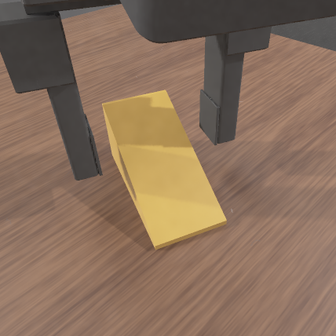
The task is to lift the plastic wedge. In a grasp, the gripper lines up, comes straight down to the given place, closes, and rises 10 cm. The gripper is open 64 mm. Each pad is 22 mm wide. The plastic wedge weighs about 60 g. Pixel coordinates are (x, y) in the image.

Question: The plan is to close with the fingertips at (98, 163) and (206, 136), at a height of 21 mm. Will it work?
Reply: Yes.
